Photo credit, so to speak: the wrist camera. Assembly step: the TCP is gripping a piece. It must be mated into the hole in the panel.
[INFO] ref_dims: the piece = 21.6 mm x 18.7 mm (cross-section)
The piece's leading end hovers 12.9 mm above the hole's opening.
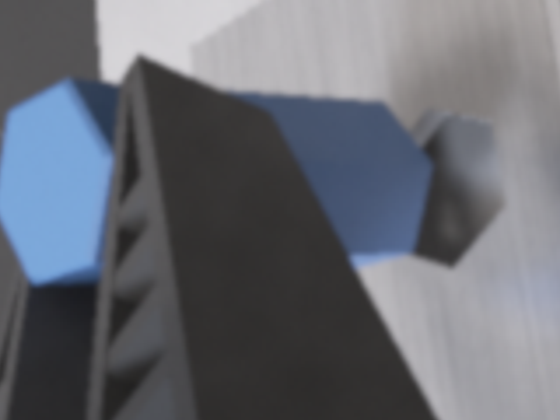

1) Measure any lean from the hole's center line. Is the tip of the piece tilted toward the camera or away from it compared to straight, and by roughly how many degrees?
Away from the camera, 3.0°

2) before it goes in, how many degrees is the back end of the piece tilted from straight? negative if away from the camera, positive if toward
+3.0°

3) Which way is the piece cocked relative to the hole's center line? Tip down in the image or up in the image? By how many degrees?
Up, 7.3°

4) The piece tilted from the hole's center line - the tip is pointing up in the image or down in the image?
Up

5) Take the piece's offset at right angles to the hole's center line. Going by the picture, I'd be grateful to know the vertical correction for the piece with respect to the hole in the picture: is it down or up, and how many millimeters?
Up, 1.8 mm

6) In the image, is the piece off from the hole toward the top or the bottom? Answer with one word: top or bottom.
bottom

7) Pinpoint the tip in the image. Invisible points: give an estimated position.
(368, 187)

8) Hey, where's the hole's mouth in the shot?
(439, 187)

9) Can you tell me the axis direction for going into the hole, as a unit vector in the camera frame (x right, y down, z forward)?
[0.80, 0.14, 0.58]

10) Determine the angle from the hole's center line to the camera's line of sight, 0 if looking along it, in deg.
42.3°

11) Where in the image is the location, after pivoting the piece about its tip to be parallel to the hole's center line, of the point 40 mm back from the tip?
(99, 132)

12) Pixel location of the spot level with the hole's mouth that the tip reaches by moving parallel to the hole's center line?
(440, 201)

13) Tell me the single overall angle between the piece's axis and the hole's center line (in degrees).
7.9°
